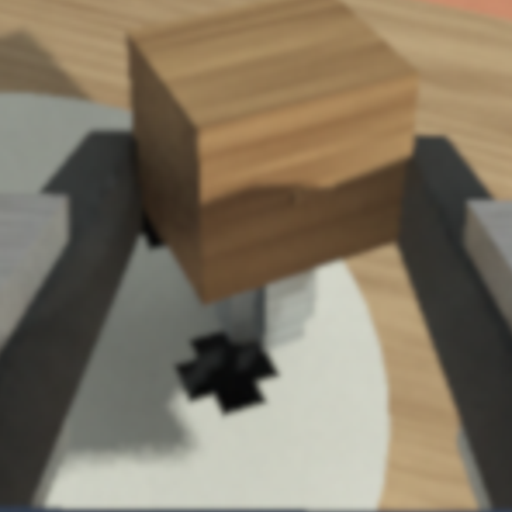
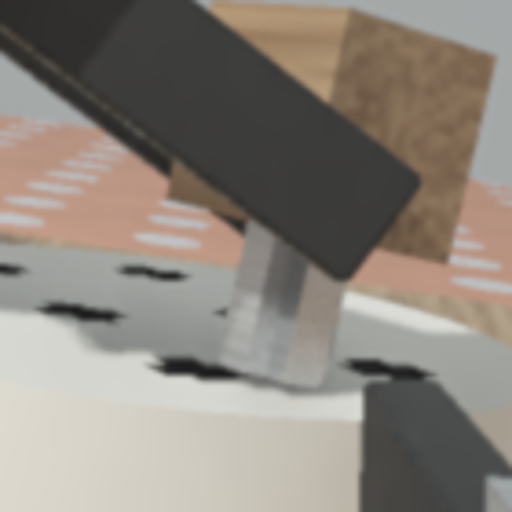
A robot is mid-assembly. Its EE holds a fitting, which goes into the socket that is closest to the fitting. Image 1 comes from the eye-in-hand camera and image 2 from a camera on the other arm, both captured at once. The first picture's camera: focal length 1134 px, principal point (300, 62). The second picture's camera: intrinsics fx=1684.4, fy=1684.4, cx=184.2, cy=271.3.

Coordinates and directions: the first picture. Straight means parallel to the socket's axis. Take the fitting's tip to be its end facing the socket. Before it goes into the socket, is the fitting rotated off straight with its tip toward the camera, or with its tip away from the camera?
It's rotated with its tip toward the camera.
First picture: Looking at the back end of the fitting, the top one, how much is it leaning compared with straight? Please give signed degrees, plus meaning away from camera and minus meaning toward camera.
+6°
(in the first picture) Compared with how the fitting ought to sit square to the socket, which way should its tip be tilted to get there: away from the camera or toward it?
Away from the camera
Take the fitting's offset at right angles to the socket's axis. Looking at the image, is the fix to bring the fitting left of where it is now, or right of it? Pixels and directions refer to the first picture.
The fix is to bring it left.
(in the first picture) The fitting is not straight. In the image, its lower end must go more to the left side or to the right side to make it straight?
left
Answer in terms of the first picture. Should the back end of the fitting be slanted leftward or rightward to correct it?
It should be slanted rightward.
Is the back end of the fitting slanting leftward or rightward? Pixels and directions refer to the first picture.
It slants leftward.
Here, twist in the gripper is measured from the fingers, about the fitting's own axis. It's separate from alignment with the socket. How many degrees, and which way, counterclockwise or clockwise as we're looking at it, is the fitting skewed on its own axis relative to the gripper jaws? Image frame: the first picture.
26 degrees counterclockwise
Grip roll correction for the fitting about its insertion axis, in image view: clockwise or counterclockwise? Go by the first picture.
clockwise
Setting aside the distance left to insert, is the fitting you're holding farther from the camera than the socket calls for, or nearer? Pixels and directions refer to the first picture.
Farther
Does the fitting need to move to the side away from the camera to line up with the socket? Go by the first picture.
No
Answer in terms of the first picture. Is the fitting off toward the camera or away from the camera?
away from the camera
